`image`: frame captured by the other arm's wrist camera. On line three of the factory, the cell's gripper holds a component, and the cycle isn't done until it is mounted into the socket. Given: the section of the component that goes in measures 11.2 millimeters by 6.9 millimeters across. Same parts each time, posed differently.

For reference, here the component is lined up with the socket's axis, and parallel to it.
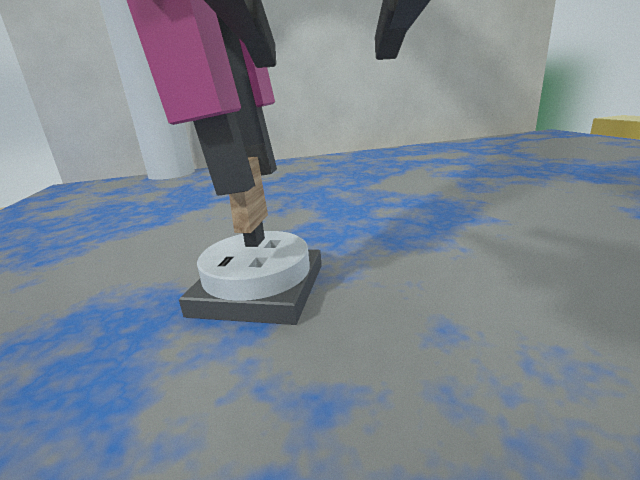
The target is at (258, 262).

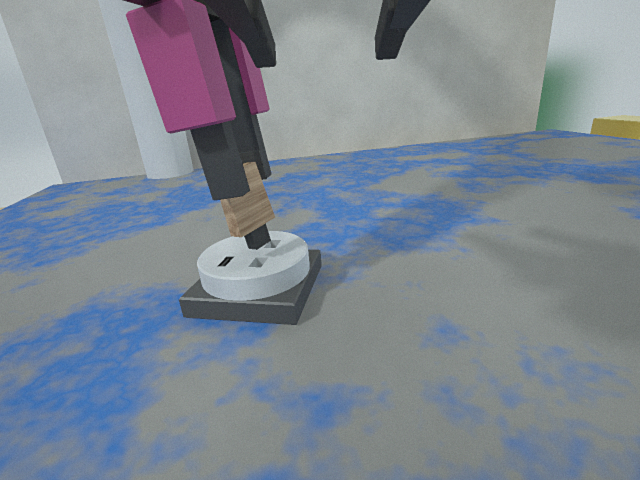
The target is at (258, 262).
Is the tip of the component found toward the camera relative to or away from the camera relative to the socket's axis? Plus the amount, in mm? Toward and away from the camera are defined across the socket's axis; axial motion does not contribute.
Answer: 5 mm away

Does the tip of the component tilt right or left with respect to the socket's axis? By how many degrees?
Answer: 9 degrees right

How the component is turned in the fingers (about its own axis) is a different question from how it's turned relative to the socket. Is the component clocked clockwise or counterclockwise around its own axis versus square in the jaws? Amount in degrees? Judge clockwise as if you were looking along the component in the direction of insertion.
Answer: 26 degrees clockwise

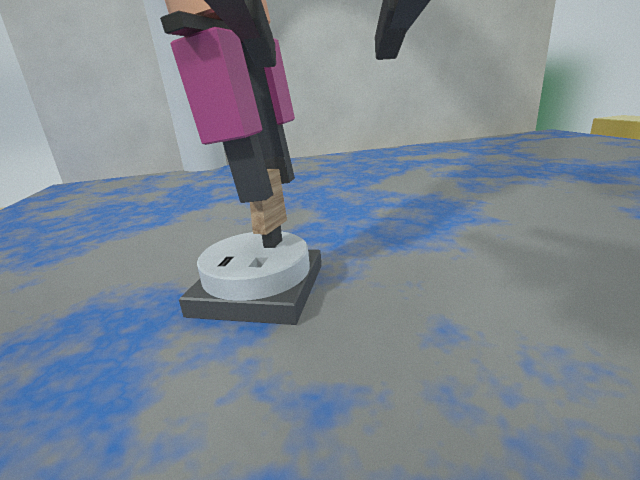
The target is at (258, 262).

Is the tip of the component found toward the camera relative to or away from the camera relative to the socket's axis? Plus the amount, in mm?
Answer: 21 mm away

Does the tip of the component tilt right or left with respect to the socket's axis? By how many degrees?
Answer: 0 degrees

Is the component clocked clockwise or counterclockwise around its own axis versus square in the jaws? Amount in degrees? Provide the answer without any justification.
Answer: 6 degrees clockwise

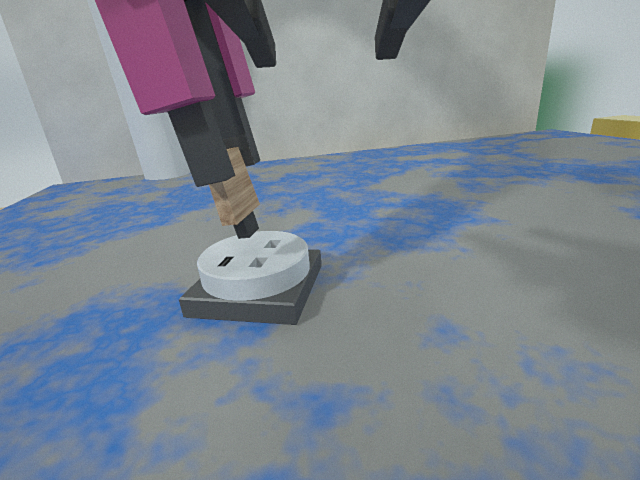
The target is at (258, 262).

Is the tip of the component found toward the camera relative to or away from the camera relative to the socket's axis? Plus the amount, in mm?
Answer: 1 mm away

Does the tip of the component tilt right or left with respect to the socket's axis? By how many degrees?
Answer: 9 degrees right

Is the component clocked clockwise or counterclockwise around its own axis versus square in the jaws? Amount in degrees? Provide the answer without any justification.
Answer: 6 degrees clockwise
